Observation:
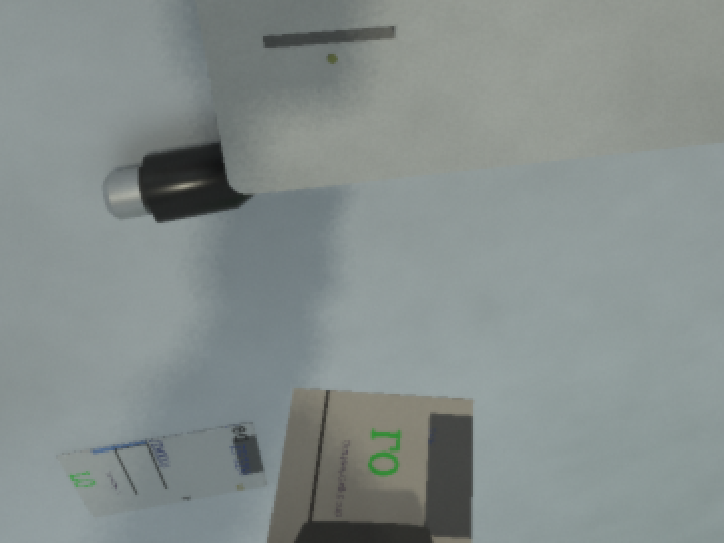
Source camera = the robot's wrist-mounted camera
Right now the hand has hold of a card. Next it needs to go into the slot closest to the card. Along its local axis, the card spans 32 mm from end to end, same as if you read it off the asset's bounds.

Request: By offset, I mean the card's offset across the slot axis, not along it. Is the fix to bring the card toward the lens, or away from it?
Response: Toward the lens, 10 mm.
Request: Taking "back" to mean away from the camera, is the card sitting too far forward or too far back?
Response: too far back
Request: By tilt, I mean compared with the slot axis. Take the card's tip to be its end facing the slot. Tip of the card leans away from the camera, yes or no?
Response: No
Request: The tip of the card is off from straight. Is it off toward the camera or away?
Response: toward
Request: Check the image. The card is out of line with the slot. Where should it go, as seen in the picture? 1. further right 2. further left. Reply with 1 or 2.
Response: 1
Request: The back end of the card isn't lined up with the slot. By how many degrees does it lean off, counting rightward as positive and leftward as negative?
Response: -14.8°
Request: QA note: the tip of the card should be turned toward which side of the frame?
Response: Left
